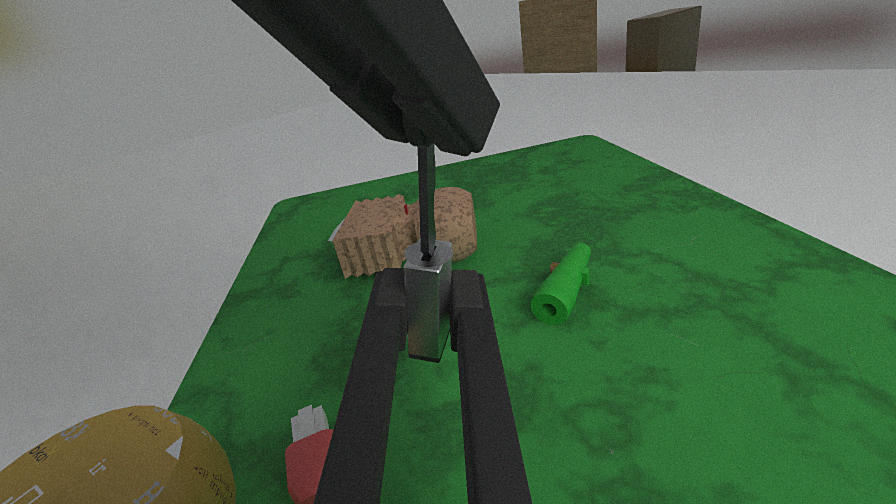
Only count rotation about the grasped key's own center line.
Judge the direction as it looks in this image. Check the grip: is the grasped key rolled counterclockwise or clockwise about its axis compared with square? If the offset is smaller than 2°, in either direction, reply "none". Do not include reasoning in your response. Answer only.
Counterclockwise
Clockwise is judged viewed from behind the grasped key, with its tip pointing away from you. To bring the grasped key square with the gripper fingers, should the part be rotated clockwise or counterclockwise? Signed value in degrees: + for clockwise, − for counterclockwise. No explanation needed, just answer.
20.2
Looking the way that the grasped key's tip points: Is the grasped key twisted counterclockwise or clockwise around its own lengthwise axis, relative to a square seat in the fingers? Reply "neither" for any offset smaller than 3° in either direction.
Counterclockwise
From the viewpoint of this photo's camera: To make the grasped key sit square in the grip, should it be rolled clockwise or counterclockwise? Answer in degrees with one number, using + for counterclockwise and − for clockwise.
-20.2
